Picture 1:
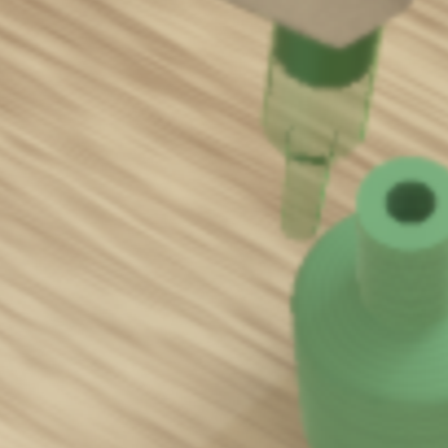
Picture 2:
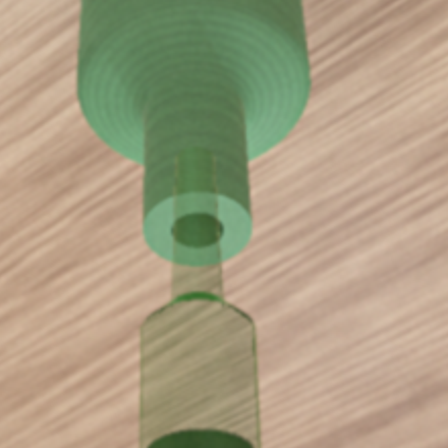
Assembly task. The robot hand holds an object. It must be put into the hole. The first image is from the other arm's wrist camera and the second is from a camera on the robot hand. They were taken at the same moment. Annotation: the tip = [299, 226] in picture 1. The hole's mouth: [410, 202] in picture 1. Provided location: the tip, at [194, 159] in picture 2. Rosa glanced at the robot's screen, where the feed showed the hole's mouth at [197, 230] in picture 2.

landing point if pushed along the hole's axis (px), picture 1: [299, 234]

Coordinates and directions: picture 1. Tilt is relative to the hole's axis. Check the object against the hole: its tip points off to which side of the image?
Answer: Left

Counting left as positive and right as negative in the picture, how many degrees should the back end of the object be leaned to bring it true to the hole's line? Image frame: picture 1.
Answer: 7°
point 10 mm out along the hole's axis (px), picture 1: [410, 157]
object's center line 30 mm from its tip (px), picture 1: [320, 76]
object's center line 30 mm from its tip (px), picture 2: [199, 407]

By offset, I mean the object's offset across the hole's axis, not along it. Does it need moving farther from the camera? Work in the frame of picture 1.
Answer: Yes.

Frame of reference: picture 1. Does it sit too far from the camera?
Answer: No.
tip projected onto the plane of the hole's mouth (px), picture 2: [194, 147]
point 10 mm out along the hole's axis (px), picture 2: [199, 297]

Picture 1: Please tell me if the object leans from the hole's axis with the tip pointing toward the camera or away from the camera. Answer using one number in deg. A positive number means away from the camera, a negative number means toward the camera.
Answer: -1

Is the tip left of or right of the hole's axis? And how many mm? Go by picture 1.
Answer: left, 12.9 mm

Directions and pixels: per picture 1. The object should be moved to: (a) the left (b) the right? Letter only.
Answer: b
